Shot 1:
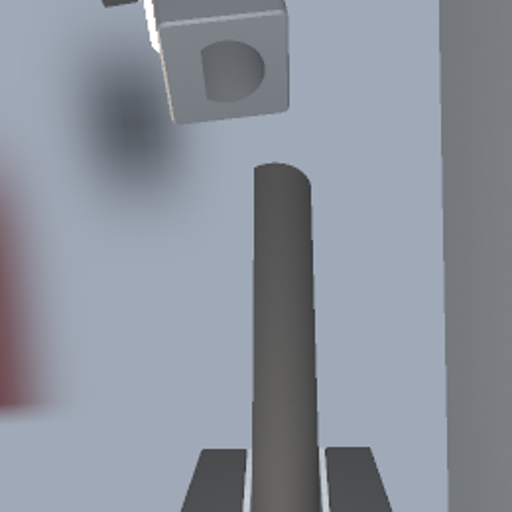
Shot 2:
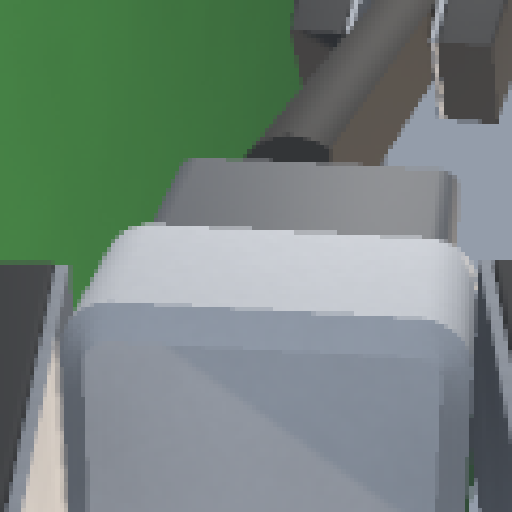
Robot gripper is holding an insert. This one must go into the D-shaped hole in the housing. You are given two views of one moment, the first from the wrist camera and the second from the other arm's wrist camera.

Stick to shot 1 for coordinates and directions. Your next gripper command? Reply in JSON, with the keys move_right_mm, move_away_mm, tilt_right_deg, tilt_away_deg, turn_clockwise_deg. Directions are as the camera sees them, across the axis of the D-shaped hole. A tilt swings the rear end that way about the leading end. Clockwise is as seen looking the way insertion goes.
{"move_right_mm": -3.8, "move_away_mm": -1.2, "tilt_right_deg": 8, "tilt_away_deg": 3, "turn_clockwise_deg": 0}
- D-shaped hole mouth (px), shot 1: (227, 72)
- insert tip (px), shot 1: (275, 189)
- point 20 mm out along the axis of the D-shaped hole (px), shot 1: (246, 176)
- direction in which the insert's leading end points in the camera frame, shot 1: [-0.02, -0.91, 0.42]
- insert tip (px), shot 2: (294, 195)
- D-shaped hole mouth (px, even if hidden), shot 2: (316, 292)
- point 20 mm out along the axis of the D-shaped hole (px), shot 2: (341, 196)
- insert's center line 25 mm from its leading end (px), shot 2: (363, 99)
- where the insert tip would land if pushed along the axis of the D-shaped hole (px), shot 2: (259, 300)
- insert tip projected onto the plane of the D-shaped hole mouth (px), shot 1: (253, 74)
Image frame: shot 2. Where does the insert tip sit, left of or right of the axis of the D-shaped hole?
left
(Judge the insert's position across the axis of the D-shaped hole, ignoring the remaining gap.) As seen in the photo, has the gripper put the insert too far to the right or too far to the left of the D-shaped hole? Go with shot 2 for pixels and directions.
It has put it too far to the left.
